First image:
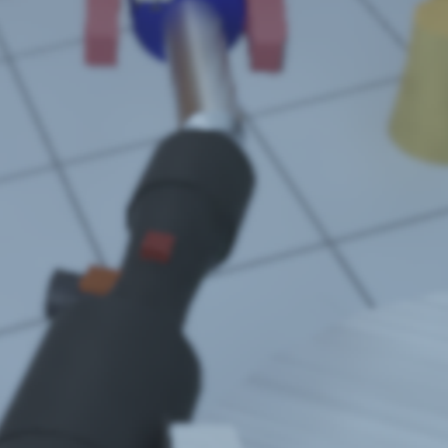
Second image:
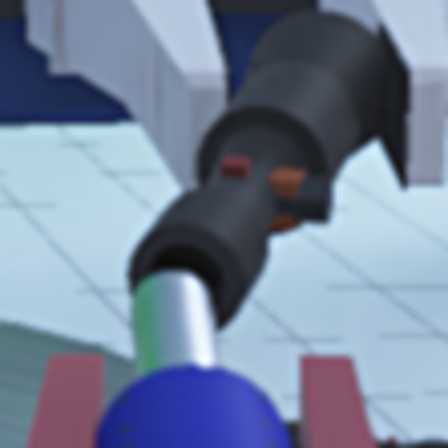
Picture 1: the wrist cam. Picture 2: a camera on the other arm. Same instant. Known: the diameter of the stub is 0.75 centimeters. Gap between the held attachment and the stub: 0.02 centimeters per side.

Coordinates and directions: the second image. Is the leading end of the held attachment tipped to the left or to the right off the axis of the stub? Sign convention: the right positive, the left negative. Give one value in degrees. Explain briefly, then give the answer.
Leading end at (184, 283)
50 mm back along its center line: (295, 123)
If it were straight, that would be at (157, 124)
The difference has a component of 136.2 px to the right
At about 8.49 px/mm, that's 136.2 / 8.49 = 16.0 mm
Its tail end leans asin(16.0 / 50) = 19° that way, so its leading end points to the left
Final answer: -19
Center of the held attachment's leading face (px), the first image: (203, 172)
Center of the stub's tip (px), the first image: (214, 145)
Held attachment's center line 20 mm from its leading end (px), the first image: (156, 282)
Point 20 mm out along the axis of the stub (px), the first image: (236, 257)
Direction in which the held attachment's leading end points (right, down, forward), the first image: [0.32, -0.45, 0.83]
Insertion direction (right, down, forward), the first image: [0.00, -0.49, 0.87]
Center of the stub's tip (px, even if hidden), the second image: (169, 305)
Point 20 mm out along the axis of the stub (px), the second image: (157, 229)
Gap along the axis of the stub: 5.3 mm
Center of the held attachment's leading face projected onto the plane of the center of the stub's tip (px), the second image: (188, 304)
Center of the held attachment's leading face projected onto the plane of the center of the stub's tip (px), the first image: (198, 145)
